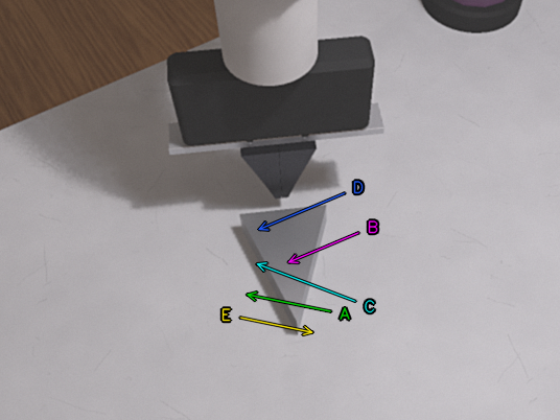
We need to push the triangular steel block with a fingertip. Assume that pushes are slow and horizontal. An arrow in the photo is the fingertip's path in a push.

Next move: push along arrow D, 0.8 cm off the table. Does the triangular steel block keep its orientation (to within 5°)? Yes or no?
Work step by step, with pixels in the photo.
The push goes from [344, 193] to [259, 229].
In the photo, it goes mostly left.
The center of mass is at [288, 252].
The push's line passes above the center of mass.
Pushing left, above the center of mass, turns it counterclockwise.
Answer: No
